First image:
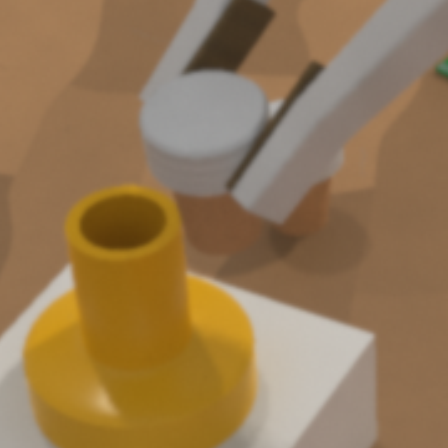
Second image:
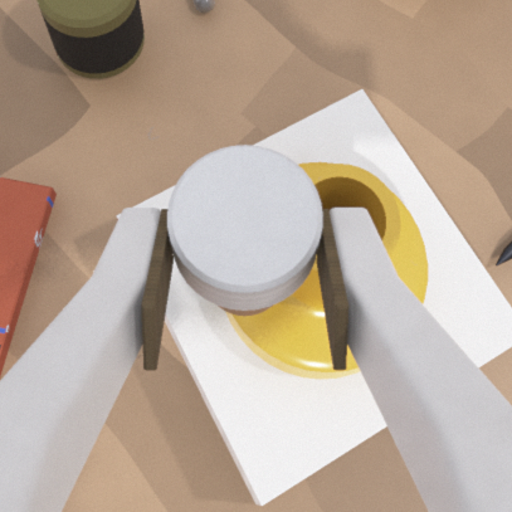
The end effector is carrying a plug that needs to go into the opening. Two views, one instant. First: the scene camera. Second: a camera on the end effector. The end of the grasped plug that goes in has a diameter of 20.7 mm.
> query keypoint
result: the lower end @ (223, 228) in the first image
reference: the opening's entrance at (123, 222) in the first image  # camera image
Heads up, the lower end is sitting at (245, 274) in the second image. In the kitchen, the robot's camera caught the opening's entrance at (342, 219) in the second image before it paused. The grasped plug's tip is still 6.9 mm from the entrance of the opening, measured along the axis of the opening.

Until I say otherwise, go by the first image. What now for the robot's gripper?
Tilt the plug's rear end 4 deg to the right and 3 deg away from the viewer, pivoting on its lower end. Shift the plug 24 mm to the left and 14 mm away from the viewer. Then slide it straight in.
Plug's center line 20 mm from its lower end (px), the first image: (213, 165)
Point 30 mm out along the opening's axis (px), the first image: (110, 121)
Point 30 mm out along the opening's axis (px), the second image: (360, 176)
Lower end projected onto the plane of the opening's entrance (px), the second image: (244, 281)
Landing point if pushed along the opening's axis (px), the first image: (225, 250)
